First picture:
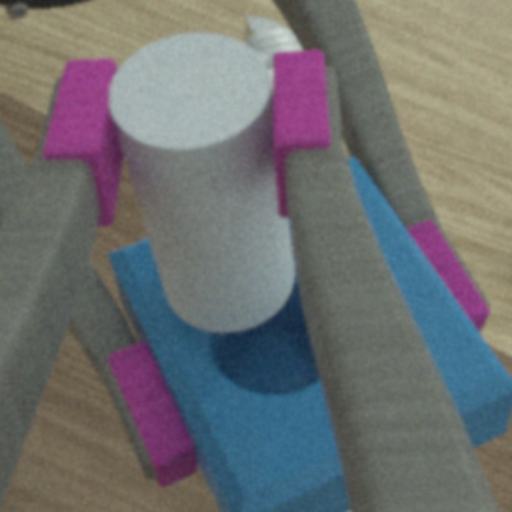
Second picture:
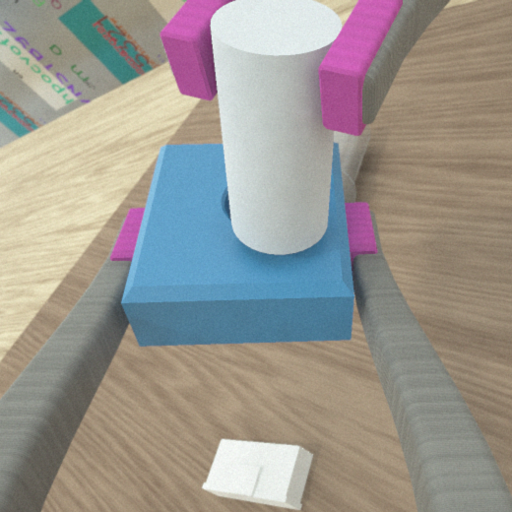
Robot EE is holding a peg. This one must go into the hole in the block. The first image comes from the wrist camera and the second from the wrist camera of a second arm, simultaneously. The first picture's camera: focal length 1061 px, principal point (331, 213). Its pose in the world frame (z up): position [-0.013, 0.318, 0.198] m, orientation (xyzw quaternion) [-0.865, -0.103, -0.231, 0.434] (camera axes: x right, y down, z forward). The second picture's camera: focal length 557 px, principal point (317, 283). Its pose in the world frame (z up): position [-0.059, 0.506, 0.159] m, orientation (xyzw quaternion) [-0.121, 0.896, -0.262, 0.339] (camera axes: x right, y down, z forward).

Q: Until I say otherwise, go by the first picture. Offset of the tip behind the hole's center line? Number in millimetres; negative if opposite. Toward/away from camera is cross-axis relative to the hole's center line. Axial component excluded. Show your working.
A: The first picture: tip at (229, 276), hole at (275, 333)
The second picture: tip at (279, 219), hole at (269, 198)
Let g be the gap along the axis, d the offset away from the first picture's camera, and s the offset to the right in the first picture
s ≈ -6.4 mm
In the first picture it looks 9.7 mm out along the axis: 0.53 g + 0.85 d + 0.03 s = 9.7
In the second picture it looks -4.7 mm out along the axis: 0.77 g - 0.59 d + 0.26 s = -4.7
Solving: g = 3.4 mm, d = 9.5 mm
Answer: 9.5

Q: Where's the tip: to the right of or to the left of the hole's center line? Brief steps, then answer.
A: Tip at (229, 276), hole at (275, 333)
Gap along the axis ≈ 3.3 mm
Pushed straight in, it lands at (230, 288)
Its miss has a component of 39.5 px to the left
Scale that way ≈ 6.19 px/mm
Offset = 39.5 / 6.19 = 6.4 mm
Answer: left

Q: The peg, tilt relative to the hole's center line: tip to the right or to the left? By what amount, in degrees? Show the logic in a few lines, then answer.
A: Tip at (229, 276)
30 mm back along its center line: (203, 155)
If it were straight, that would be at (213, 154)
The difference has a component of 9.3 px to the left
At about 7.18 px/mm, that's 9.3 / 7.18 = 1.3 mm
Its back end leans asin(1.3 / 30) = 2° that way, so its tip points to the right
Answer: right, 2°
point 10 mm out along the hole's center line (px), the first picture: (272, 298)
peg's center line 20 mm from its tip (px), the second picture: (278, 143)
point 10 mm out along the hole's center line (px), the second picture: (266, 164)
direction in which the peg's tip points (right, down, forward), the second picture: [-0.04, 0.65, 0.76]
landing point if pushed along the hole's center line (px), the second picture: (280, 230)

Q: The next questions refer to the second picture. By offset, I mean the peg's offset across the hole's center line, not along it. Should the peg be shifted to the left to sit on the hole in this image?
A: Yes

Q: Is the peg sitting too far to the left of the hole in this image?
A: No

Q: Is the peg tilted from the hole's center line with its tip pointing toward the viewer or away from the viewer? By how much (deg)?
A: away, 1°
